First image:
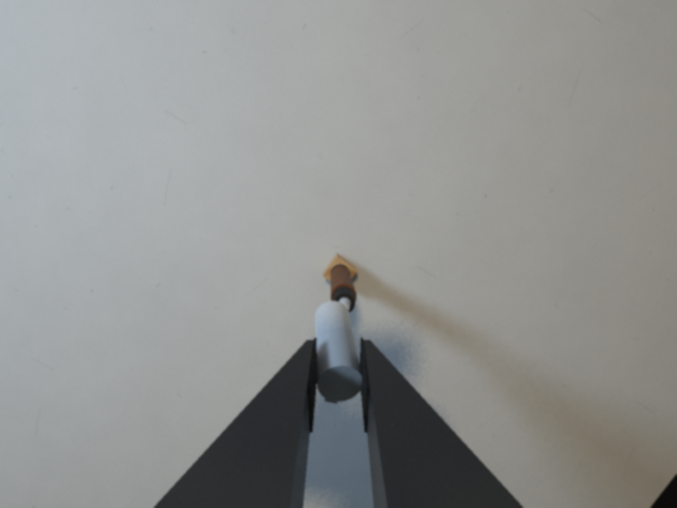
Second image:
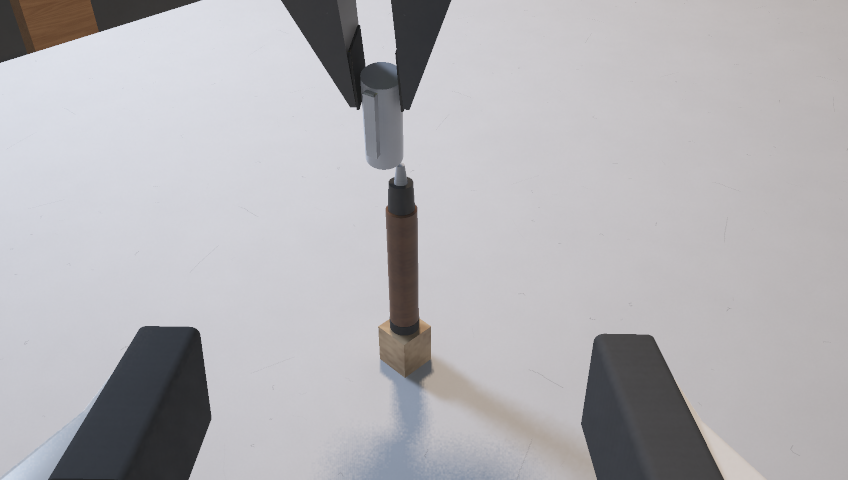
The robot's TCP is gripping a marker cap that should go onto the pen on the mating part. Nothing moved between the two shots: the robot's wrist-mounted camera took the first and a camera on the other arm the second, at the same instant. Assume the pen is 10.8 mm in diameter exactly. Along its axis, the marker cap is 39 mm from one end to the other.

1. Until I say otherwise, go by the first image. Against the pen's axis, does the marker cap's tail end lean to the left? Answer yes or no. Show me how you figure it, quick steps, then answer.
Leading end at (332, 315)
30 mm back along its center line: (337, 364)
If it were straight, that would be at (332, 343)
The difference has a component of 3.6 px to the right
At about 3.02 px/mm, that's 3.6 / 3.02 = 1.2 mm
Its tail end leans asin(1.2 / 30) = 2° that way, so its leading end points to the left
Answer: No
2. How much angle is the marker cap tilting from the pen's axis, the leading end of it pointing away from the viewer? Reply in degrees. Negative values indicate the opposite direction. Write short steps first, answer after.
Leading end at (332, 315)
30 mm back along its center line: (337, 364)
If it were straight, that would be at (332, 343)
The difference has a component of 23.4 px away from the viewer
At about 2.89 px/mm, that's 23.4 / 2.89 = 8.1 mm
Its tail end leans asin(8.1 / 30) = 16° that way, so its leading end points toward the viewer
Answer: -16
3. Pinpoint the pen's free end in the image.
(345, 308)
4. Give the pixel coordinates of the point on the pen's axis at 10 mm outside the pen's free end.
(346, 315)
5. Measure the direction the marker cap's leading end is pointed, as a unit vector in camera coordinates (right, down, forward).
[-0.08, -0.38, 0.92]
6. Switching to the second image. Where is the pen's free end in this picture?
(400, 164)
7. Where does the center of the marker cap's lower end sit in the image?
(384, 156)
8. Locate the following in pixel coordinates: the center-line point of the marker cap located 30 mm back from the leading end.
(382, 95)
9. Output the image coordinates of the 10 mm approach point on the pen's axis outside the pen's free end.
(399, 141)
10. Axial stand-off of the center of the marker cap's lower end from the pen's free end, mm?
4.2 mm
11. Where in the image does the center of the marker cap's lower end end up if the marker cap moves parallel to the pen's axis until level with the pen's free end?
(384, 166)
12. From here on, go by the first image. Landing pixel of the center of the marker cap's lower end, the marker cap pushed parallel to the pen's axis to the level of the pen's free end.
(332, 312)
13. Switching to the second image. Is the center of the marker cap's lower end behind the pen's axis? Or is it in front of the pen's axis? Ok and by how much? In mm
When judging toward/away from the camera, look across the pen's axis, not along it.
In front, 0.7 mm
